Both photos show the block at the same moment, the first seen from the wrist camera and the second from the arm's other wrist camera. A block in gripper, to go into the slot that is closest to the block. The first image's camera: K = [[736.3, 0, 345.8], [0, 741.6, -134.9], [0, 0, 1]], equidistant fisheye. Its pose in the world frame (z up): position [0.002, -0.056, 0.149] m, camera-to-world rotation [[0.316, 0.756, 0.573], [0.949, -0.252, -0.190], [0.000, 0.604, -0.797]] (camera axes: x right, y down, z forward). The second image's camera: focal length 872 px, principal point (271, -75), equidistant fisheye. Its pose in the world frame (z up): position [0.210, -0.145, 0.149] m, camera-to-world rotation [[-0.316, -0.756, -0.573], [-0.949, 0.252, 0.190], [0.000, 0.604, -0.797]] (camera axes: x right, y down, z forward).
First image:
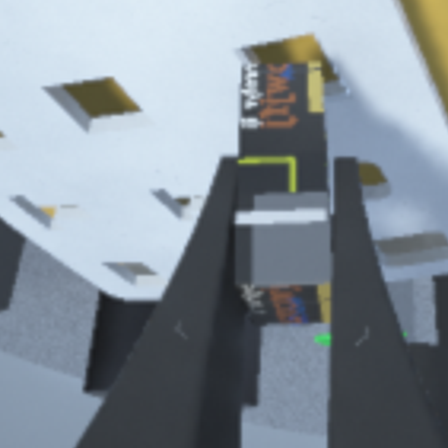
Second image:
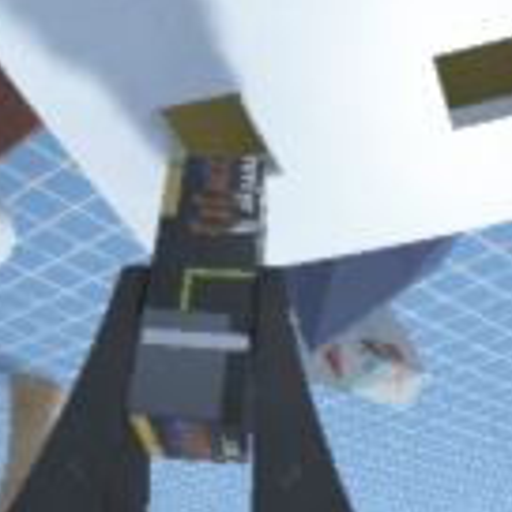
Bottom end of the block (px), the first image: (285, 94)
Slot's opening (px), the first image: (294, 75)
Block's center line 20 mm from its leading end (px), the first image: (287, 188)
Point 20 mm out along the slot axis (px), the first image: (289, 163)
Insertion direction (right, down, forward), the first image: [0.00, -0.60, 0.80]
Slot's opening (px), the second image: (214, 145)
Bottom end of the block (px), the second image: (221, 191)
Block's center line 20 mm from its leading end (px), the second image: (207, 303)
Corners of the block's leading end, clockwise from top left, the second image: (172, 154), (261, 158), (265, 224), (185, 220)
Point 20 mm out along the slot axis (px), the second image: (208, 251)
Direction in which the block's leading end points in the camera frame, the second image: [0.06, -0.62, 0.79]
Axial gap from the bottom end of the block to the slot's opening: 7 mm
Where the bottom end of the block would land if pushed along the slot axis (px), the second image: (222, 157)
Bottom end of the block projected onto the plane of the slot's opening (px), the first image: (287, 65)
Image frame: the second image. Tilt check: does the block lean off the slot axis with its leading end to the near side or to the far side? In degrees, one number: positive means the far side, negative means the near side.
-1
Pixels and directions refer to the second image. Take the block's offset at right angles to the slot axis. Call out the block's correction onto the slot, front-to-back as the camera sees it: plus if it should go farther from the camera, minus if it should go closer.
-3 mm
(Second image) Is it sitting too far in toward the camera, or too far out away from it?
Too far out away from it
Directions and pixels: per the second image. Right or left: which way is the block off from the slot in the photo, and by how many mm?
Right, 1 mm
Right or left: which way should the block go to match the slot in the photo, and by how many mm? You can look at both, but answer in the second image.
Left, 1 mm
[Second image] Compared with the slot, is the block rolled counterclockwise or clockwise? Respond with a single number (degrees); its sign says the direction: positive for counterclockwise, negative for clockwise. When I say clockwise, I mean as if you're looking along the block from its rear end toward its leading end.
-17
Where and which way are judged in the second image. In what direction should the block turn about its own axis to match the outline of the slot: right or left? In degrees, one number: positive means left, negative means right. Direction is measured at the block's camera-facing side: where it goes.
17
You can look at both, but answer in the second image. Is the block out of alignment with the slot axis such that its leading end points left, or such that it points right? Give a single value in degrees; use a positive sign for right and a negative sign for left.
3
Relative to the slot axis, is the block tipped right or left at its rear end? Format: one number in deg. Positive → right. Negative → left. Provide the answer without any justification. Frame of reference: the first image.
3
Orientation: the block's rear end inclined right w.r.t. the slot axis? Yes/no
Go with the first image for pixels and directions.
Yes
